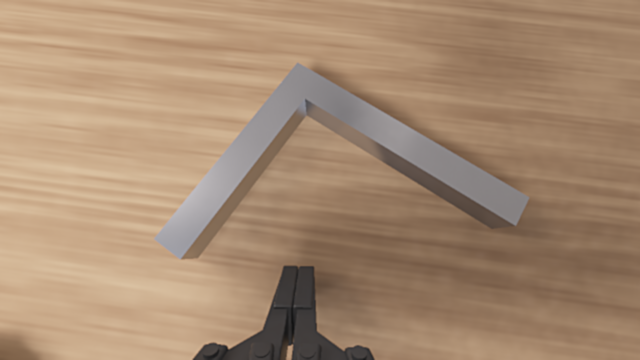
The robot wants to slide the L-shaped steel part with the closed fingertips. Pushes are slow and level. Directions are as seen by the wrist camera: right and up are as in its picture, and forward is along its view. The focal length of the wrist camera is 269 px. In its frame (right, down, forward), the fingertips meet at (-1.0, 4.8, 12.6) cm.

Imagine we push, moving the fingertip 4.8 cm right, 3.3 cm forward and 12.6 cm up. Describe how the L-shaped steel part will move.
It slides, and turns counterclockwise by about 20° (seen from above).

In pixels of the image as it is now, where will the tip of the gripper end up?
(383, 48)

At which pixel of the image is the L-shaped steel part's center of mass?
(329, 154)

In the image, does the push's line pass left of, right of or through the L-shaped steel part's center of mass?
Right of it

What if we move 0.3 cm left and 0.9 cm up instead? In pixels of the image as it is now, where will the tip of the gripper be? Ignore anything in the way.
(293, 264)
